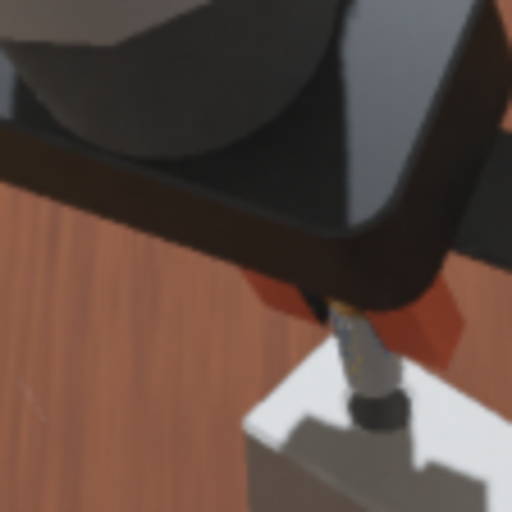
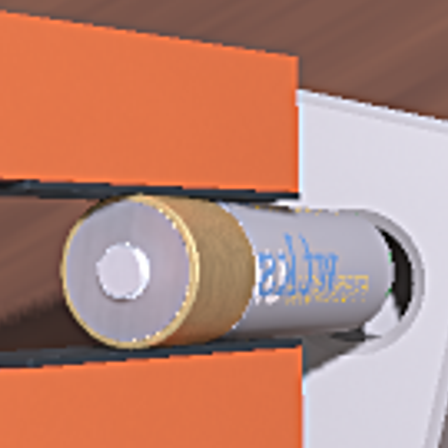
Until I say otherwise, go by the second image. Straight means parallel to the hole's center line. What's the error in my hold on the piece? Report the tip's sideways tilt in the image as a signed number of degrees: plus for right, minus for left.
13°
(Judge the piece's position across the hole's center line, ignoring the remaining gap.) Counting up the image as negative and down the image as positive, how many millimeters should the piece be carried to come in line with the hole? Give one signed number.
+1.4 mm
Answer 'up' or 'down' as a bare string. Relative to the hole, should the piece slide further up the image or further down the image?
down
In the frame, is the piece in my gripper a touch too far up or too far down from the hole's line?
up
